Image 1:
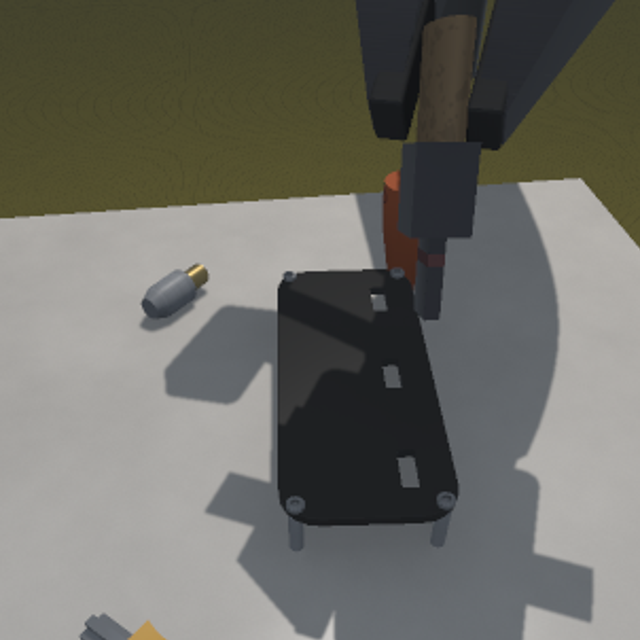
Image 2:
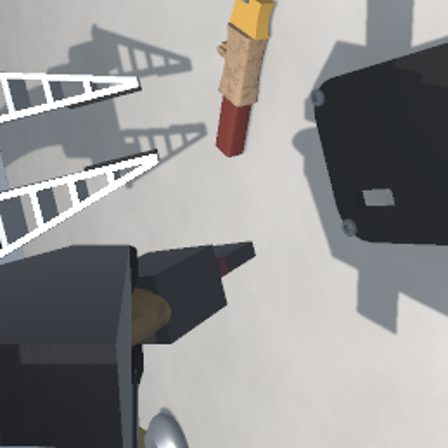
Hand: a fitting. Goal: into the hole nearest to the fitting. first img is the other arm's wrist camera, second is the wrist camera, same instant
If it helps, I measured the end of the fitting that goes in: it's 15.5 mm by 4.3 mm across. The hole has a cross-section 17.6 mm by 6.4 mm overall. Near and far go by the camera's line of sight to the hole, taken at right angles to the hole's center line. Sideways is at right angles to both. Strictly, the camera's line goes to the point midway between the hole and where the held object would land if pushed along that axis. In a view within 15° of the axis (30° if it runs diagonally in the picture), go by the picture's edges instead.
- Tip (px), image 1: (426, 314)
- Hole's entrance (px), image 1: (408, 468)
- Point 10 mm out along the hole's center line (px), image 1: (412, 446)
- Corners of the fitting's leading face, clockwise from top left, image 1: (414, 309), (428, 309), (438, 320), (423, 320)
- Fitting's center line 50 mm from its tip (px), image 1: (443, 100)
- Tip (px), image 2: (232, 250)
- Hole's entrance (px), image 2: (374, 199)
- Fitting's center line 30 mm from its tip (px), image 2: (160, 292)
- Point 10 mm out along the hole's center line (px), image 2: (353, 207)
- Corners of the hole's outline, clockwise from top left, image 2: (354, 190), (390, 188), (395, 207), (358, 208)
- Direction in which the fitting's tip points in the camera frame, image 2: [0.52, -0.10, 0.85]
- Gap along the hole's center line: 58.4 mm
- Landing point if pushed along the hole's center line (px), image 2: (376, 195)
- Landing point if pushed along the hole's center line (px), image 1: (405, 465)
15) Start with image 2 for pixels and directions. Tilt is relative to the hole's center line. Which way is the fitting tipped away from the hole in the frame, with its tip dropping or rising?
rising
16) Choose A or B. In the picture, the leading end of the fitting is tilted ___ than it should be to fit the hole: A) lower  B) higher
B
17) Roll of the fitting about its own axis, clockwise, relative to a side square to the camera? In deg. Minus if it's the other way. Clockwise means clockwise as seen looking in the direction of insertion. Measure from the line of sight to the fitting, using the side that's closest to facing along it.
18
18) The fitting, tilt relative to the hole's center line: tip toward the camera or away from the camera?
Away
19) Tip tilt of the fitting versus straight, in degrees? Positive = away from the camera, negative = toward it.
+21°
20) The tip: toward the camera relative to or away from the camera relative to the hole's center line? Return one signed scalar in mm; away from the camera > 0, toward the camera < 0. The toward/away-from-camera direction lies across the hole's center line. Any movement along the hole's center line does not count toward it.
-1.6
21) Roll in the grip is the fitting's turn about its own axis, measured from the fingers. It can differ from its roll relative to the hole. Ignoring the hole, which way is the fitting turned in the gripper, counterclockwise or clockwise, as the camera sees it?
It's turned counterclockwise in the gripper.
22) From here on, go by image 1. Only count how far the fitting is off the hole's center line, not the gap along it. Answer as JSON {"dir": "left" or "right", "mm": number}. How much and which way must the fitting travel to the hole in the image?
{"dir": "right", "mm": 1.4}
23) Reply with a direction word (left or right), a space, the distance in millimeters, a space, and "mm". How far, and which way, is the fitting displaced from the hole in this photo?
left 1.4 mm
